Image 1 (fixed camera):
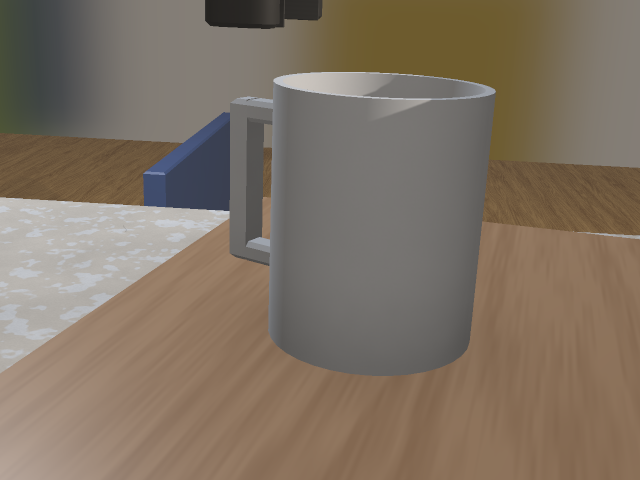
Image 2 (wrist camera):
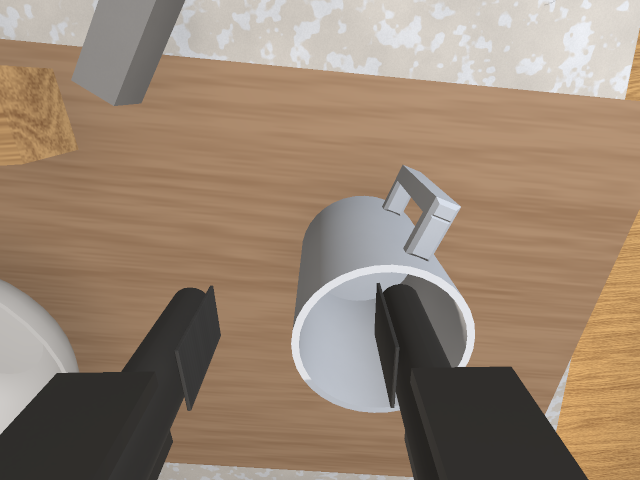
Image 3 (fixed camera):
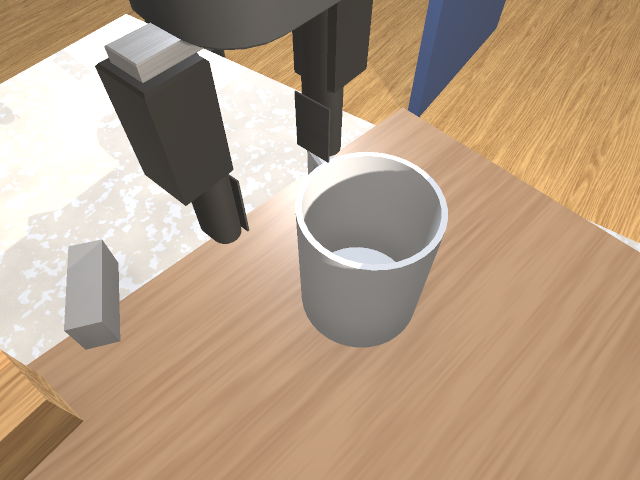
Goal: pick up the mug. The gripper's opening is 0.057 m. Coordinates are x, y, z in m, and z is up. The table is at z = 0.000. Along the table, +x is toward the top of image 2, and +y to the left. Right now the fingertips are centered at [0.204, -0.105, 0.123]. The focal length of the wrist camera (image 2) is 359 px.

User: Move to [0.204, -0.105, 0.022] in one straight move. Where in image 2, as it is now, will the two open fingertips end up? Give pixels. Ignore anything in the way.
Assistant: [260, 217] and [352, 215]

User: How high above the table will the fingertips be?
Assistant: 0.022 m

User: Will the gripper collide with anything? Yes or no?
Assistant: Yes

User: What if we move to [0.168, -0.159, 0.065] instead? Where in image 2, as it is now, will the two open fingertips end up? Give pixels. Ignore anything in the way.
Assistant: [351, 304] and [455, 303]

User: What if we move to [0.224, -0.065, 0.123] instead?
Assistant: [92, 259] and [260, 256]

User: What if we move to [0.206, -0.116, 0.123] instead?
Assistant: [248, 305] and [407, 303]

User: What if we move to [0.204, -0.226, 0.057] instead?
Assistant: [479, 239] and [587, 237]
